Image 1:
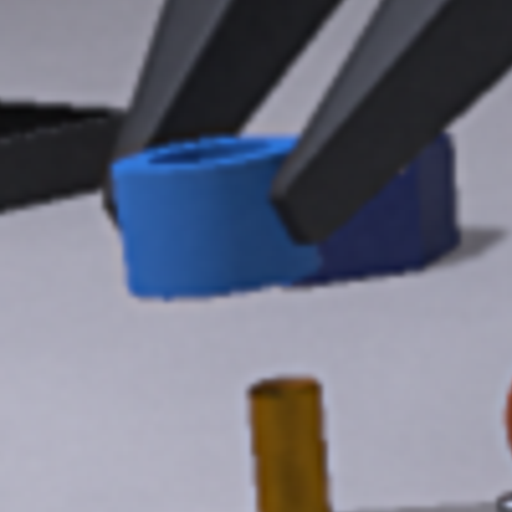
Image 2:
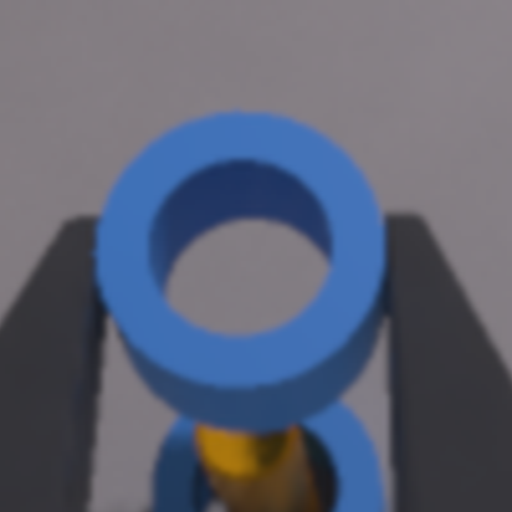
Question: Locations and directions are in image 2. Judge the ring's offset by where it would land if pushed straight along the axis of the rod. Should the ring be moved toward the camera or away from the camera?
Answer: toward the camera

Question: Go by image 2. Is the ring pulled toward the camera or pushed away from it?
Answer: pushed

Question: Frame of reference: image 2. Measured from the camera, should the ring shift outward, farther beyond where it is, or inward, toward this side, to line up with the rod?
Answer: Inward

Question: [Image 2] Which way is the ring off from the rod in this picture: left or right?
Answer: right
